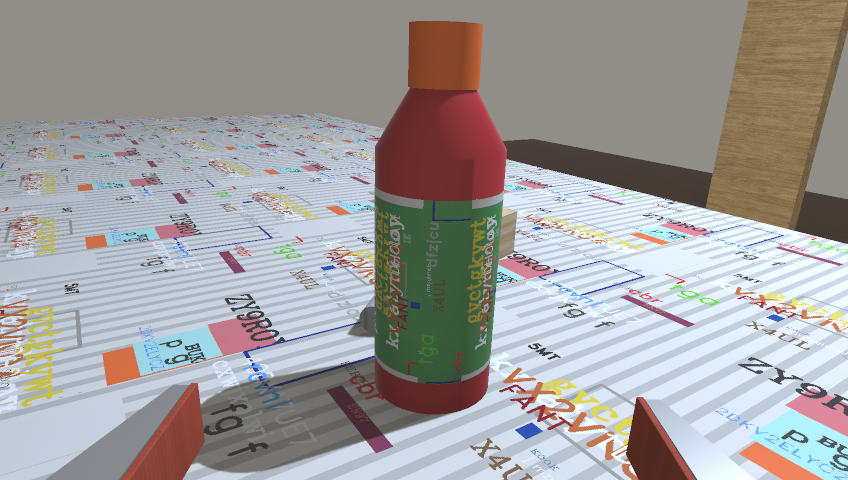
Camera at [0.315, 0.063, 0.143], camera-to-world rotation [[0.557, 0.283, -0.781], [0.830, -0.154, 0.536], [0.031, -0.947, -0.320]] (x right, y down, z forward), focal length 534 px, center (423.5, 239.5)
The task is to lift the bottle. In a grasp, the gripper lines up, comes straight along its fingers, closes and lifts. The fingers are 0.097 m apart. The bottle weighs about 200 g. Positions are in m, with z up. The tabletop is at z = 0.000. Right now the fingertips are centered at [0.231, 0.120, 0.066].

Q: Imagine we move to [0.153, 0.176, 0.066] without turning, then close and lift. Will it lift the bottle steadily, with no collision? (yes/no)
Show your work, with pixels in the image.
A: Open fingertips: [304, 261] and [549, 268]
Their height above the table: 0.066 m
Way in: clear.
The fingers overlap it by 0.006 m from their tips.
They only catch its edge, so the first finger pushes it aside.
Answer: no

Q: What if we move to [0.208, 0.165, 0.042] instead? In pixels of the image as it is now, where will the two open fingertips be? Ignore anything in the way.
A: [340, 388] and [643, 398]

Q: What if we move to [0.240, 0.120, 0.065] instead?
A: [211, 436] and [663, 450]
